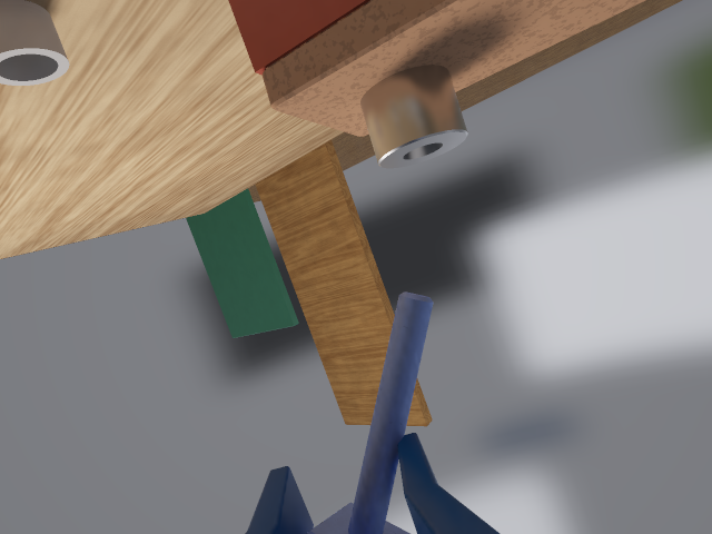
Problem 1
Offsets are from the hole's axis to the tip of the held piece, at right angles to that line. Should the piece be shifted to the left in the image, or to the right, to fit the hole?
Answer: It should be shifted to the right.
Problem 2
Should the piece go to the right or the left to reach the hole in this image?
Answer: The right
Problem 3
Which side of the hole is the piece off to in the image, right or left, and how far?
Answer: Left, 10.7 mm
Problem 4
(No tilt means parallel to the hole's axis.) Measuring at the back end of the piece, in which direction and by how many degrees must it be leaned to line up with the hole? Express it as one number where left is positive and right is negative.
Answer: -29°
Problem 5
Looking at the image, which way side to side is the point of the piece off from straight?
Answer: Right
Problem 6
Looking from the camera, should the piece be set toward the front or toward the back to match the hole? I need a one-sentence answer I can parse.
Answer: It should be set toward the back.
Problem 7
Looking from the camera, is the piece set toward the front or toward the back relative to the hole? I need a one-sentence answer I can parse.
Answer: It is set toward the front.
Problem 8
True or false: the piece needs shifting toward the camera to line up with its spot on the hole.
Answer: False
